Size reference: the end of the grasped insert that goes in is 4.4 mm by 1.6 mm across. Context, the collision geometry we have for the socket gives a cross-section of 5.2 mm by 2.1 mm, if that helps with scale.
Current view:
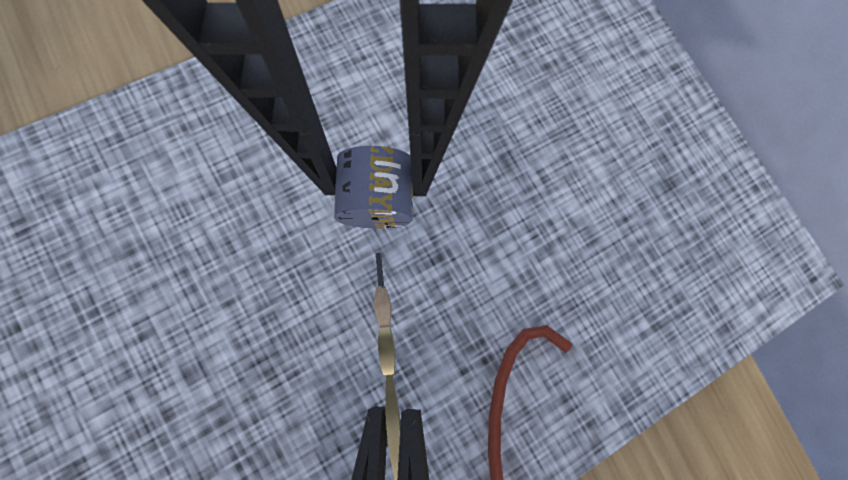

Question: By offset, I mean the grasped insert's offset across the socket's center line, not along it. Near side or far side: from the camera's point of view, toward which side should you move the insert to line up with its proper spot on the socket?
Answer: Near side

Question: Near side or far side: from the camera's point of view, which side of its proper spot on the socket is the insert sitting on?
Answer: Far side

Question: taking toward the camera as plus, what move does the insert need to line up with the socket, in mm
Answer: +3 mm

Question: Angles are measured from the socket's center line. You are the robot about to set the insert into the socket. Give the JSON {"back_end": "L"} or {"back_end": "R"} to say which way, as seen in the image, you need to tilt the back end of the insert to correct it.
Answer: {"back_end": "L"}

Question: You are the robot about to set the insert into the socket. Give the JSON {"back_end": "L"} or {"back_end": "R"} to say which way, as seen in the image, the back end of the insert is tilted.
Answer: {"back_end": "R"}

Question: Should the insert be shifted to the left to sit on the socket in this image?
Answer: Yes
